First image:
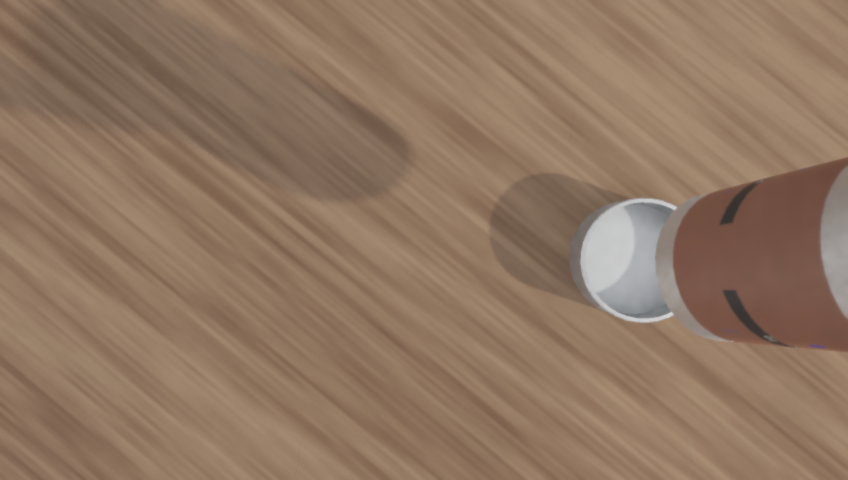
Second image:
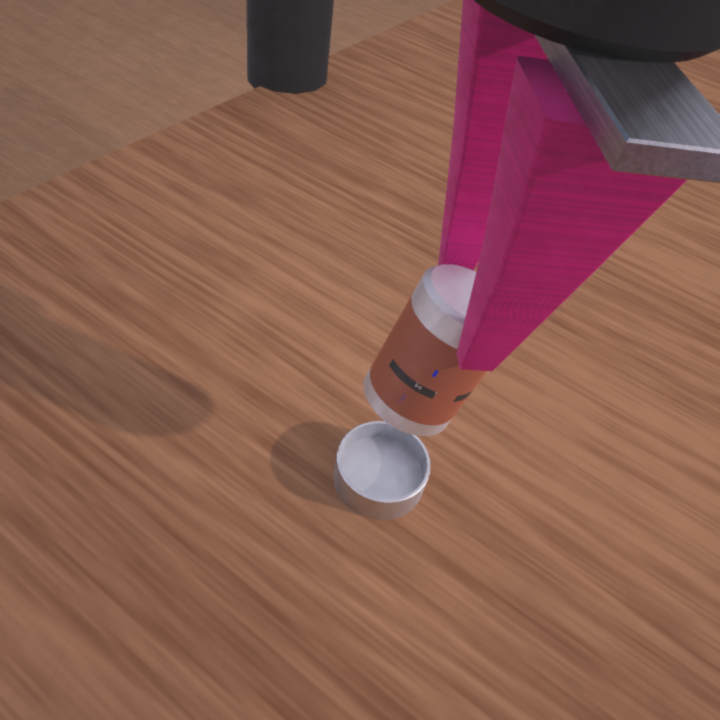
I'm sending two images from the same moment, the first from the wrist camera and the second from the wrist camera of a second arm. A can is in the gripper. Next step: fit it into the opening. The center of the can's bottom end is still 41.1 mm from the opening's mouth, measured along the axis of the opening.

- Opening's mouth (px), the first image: (644, 260)
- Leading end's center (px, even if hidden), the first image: (712, 266)
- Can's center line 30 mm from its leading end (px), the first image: (826, 257)
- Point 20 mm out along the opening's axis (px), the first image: (669, 263)
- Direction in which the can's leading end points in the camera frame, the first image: [-0.25, 0.11, 0.96]
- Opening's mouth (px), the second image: (384, 459)
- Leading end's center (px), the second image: (404, 402)
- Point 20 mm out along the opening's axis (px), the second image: (391, 433)
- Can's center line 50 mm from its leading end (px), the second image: (467, 305)
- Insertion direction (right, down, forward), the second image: [-0.12, 0.66, 0.75]
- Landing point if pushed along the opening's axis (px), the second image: (388, 459)
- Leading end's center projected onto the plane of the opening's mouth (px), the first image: (650, 260)
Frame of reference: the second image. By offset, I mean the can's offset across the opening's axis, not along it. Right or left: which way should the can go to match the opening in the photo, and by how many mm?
Left, 1.7 mm
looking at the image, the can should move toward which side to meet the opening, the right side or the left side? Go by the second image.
the left side
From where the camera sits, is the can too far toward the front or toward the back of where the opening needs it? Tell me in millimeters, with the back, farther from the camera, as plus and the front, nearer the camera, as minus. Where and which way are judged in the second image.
+0.7 mm
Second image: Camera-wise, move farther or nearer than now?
Nearer
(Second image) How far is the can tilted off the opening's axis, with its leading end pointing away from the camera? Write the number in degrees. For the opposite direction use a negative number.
-12
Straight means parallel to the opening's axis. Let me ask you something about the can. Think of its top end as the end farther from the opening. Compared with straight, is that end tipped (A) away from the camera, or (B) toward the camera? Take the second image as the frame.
A
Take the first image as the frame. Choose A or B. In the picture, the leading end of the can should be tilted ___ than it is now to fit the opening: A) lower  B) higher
B
